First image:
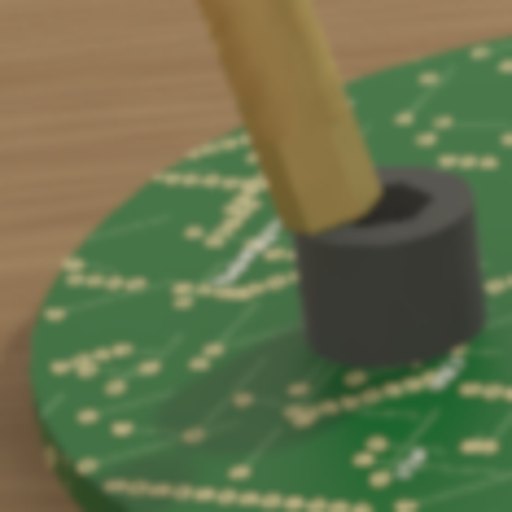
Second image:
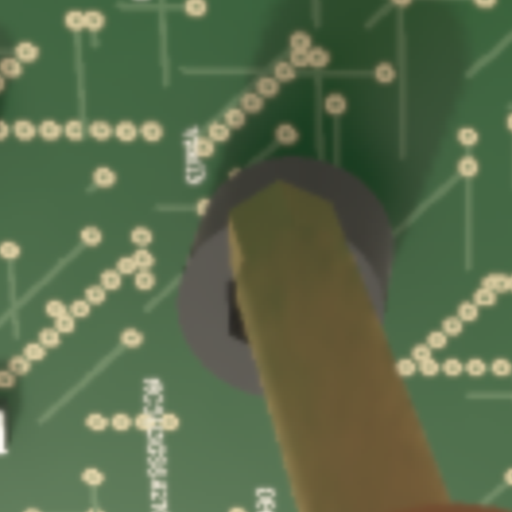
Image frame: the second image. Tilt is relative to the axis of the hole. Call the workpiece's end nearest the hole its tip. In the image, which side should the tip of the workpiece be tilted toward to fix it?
Right
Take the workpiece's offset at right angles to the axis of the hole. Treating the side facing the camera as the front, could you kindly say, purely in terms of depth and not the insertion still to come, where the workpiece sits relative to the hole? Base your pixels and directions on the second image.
In front of it
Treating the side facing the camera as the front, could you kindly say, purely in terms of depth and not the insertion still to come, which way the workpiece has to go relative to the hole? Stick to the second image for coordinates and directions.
Toward the back
